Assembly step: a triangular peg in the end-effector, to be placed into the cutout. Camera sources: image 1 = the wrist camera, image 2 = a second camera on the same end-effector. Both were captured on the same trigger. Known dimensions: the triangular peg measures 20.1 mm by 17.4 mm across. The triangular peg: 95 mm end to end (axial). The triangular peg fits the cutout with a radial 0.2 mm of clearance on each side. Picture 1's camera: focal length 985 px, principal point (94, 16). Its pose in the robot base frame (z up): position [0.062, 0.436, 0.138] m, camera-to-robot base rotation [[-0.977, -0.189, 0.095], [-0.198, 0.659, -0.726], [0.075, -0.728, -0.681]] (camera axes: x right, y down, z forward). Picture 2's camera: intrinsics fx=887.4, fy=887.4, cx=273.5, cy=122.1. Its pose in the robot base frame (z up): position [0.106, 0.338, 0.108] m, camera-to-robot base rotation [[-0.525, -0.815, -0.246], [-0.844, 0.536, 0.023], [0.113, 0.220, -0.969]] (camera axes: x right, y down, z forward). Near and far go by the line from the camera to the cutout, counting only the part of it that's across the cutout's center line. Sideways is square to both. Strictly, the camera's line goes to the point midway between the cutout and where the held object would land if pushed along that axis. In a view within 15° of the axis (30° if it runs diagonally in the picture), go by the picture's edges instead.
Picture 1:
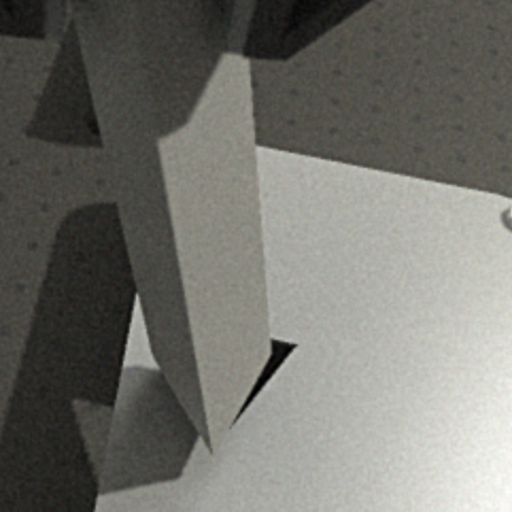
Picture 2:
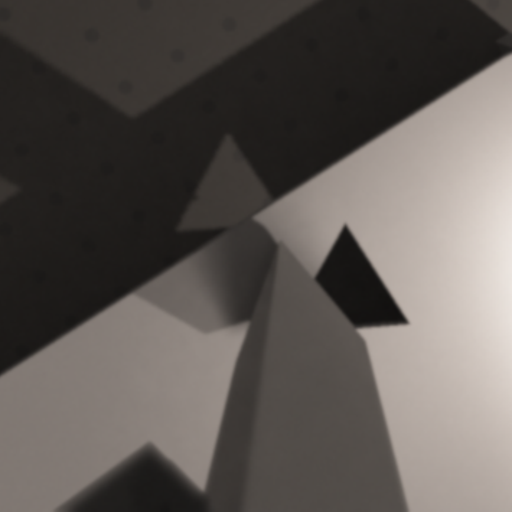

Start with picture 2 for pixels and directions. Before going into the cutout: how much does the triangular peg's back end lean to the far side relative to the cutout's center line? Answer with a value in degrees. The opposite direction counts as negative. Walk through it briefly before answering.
If it were straight, the triangular peg would be seen about 26° from end-on
It's seen about 14° from end-on
Its back end leans 26 - 14 = 12° to the near side, so its tip points to the far side
So: -12
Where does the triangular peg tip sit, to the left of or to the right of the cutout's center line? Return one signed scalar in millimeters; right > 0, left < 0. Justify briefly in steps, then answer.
Tip at (293, 314), cutout at (346, 294)
Gap along the axis ≈ 4.7 mm
Pushed straight in, it lands at (289, 301)
Its miss has a component of 55.2 px left
Scale that way ≈ 6.34 px/mm
Offset = 55.2 / 6.34 = 8.7 mm
So: -8.7
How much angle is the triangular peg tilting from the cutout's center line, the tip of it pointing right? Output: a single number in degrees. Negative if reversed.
4
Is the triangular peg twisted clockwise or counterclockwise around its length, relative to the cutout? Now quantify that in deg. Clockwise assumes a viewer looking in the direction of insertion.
Counterclockwise, 8°
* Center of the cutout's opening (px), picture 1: (236, 362)
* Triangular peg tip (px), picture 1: (211, 387)
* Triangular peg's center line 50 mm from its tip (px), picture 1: (182, 201)
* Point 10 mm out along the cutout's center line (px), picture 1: (247, 333)
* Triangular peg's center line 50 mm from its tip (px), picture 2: (289, 447)
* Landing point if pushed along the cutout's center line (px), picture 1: (207, 400)
